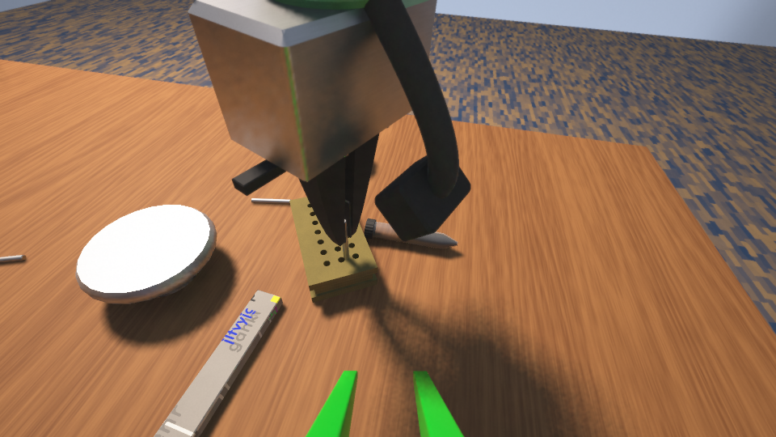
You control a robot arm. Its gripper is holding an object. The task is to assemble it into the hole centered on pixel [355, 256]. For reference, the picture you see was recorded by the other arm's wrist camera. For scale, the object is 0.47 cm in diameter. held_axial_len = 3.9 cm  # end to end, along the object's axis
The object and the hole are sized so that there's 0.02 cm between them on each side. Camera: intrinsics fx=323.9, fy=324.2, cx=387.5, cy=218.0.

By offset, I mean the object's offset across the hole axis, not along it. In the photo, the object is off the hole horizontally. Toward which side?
The left side
